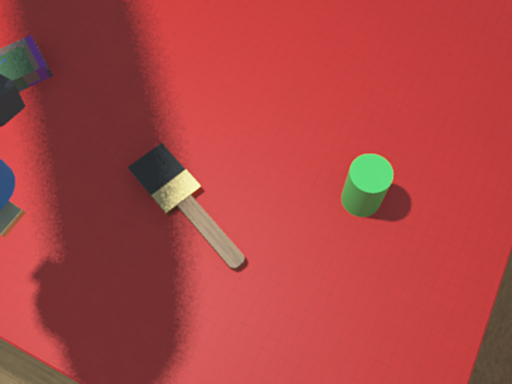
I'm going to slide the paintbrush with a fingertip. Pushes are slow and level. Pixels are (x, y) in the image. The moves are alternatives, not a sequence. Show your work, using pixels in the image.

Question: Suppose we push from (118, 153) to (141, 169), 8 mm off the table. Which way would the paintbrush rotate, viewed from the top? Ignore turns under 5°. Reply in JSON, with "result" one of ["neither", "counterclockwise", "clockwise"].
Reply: Center of mass: (182, 198)
The line of the push goes through the center of mass.
That leaves almost no lever to turn it.
Answer: {"result": "neither"}

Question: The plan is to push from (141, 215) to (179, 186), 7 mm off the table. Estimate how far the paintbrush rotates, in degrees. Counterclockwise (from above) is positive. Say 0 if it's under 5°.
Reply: Center of mass: (182, 198)
Looking along the push, its line passes 13 mm left of the center of mass.
Pushing on the left turns it clockwise.
Answer: -19

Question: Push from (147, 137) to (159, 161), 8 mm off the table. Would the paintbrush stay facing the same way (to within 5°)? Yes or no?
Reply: Center of mass: (182, 198)
Looking along the push, its line passes 4 mm right of the center of mass.
That leaves almost no lever to turn it.
Answer: Yes

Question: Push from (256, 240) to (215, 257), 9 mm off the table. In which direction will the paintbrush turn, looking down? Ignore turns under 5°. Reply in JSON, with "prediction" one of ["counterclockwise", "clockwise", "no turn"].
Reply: Center of mass: (182, 198)
Looking along the push, its line passes 76 mm left of the center of mass.
Pushing on the left turns it clockwise.
Answer: {"prediction": "clockwise"}

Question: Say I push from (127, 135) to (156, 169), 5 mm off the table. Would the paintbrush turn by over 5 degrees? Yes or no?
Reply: Center of mass: (182, 198)
The line of the push goes through the center of mass.
That leaves almost no lever to turn it.
Answer: No

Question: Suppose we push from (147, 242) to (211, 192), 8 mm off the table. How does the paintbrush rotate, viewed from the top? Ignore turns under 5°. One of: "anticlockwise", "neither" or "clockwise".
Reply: Center of mass: (182, 198)
Looking along the push, its line passes 16 mm right of the center of mass.
Pushing on the right turns it counterclockwise.
Answer: anticlockwise
